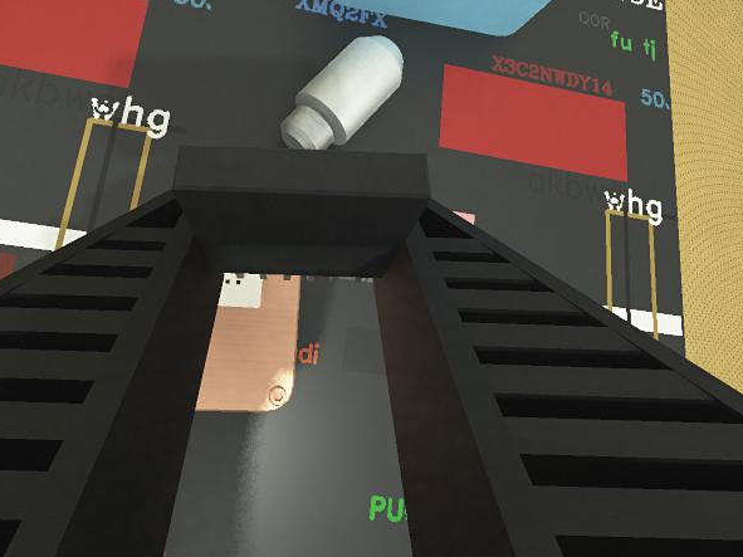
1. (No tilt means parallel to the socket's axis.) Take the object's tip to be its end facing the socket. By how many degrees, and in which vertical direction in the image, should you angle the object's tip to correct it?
15.1° up

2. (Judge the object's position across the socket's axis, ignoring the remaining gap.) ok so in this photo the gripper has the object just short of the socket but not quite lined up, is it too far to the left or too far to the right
too far to the right

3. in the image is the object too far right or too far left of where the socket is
too far right

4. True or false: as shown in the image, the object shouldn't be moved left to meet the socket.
False

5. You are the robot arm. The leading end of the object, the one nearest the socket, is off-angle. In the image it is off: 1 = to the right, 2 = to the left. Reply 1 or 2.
1

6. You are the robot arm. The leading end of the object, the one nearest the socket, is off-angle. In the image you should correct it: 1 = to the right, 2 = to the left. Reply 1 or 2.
2
